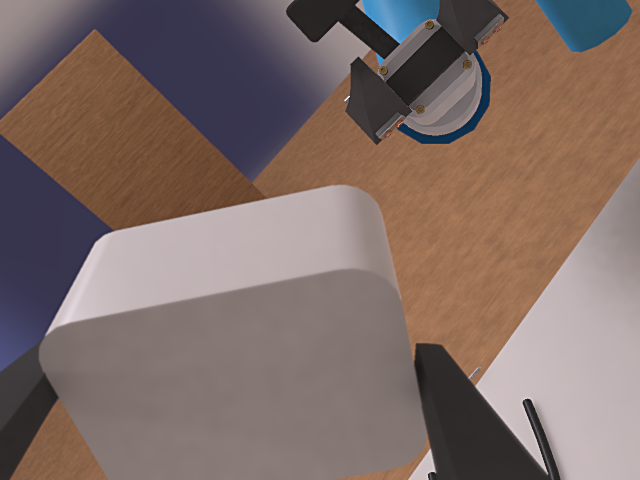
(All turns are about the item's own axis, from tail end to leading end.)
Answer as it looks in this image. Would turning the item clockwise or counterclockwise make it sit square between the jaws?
Clockwise
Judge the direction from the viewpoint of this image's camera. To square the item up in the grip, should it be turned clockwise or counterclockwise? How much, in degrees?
14° clockwise
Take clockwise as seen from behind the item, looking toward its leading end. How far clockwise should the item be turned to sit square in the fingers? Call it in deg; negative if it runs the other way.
14
